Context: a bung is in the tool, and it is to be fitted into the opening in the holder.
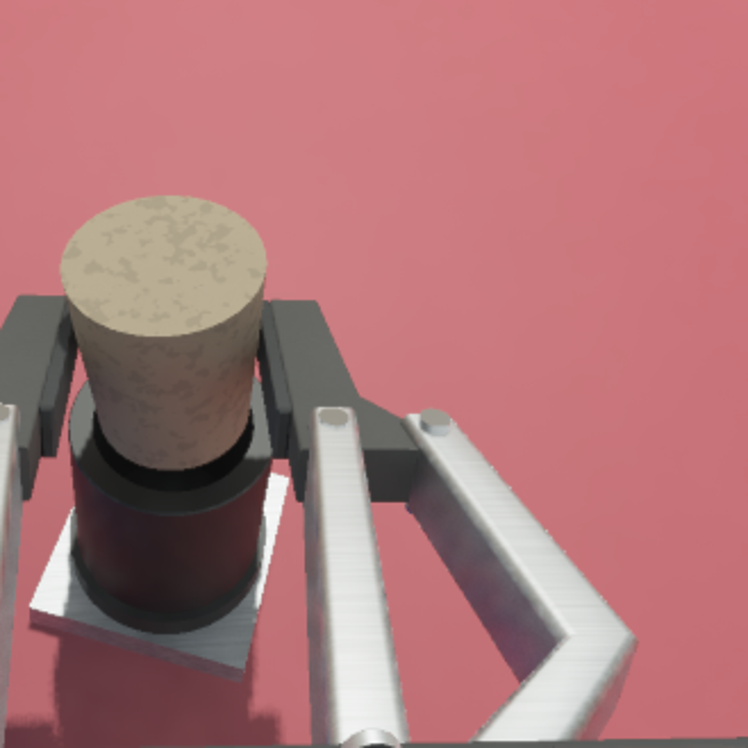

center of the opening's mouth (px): (173, 420)
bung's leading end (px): (174, 404)
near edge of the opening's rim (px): (170, 491)
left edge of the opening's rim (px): (92, 417)
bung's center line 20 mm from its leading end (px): (169, 340)
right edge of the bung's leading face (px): (249, 404)
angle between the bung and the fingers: 72.1 deg
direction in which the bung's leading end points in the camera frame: [0.00, 0.74, 0.68]
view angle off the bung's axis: 37.4 deg
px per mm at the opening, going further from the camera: 3.9
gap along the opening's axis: 5 mm
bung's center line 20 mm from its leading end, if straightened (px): (177, 340)
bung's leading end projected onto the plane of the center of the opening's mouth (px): (173, 420)
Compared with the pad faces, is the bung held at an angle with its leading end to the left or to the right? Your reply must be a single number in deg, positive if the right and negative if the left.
3.6
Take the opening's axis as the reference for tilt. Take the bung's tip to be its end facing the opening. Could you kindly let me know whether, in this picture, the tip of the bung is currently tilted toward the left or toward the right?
The tip is tilted toward the right.
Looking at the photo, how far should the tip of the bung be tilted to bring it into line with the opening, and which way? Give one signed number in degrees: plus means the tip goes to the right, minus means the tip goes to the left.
-4.1°
